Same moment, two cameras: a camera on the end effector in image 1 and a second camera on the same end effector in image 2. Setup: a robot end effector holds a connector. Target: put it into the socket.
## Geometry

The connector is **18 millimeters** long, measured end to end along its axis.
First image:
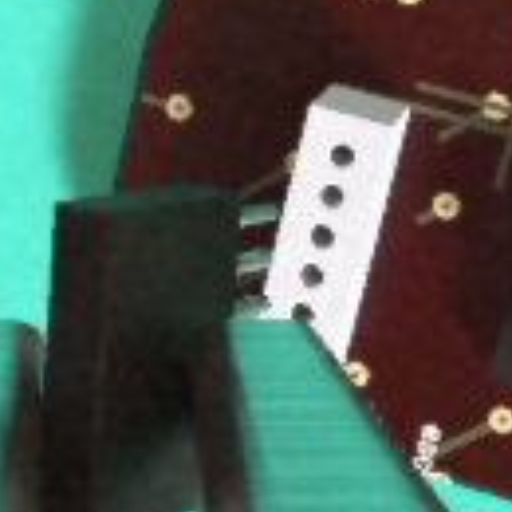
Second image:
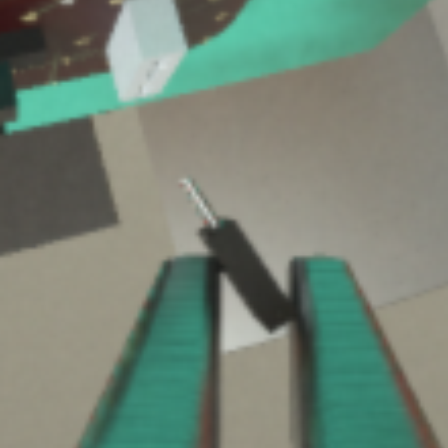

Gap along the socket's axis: 12.3 mm
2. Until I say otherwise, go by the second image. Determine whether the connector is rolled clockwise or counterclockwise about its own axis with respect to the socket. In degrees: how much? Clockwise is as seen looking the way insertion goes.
12° counterclockwise
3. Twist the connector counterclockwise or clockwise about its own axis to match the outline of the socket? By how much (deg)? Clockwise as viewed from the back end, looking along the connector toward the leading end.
12° clockwise
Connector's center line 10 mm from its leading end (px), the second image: (234, 256)
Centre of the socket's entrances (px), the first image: (315, 256)
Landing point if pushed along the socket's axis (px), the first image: (307, 268)
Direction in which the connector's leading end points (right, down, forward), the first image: [0.56, -0.08, 0.83]
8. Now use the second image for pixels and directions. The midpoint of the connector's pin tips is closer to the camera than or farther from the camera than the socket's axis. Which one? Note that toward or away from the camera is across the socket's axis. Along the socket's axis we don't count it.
Closer
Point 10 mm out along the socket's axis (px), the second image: (175, 162)
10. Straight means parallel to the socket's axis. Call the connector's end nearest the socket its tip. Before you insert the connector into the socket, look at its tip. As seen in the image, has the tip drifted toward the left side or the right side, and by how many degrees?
The left side, 17 degrees
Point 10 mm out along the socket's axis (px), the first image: (279, 301)
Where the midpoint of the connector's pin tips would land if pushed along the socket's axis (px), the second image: (154, 75)
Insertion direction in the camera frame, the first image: [0.29, -0.22, 0.93]
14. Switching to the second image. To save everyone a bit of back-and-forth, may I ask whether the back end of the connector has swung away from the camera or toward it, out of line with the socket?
Away
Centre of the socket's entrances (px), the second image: (151, 78)
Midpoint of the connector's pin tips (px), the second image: (184, 180)
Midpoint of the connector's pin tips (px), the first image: (261, 326)
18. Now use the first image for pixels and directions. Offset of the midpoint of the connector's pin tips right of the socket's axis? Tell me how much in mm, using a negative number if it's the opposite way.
-0.4
